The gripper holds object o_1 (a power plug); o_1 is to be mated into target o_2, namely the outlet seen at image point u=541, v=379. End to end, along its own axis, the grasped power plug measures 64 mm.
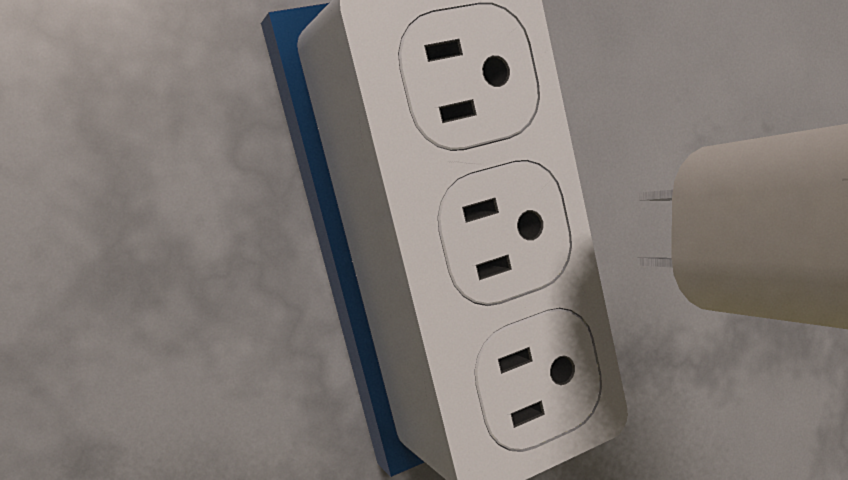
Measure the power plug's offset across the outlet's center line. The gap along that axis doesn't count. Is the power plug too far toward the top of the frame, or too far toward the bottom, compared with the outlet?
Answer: Too far toward the top
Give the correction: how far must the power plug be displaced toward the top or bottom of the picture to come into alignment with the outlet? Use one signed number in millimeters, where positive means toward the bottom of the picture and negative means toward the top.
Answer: +36.3 mm
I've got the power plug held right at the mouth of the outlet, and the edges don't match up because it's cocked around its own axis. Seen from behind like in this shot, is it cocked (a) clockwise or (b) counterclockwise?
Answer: a
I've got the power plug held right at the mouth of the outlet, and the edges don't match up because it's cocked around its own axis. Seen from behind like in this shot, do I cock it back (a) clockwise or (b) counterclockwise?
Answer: b
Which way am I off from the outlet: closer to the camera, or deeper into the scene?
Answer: Deeper into the scene.
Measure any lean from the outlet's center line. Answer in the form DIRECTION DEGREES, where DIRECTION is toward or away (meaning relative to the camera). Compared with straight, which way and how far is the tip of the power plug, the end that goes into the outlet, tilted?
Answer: away 2.3
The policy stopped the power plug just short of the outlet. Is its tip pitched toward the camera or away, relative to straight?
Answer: Its tip is pitched away from the camera.
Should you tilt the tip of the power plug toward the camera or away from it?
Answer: toward
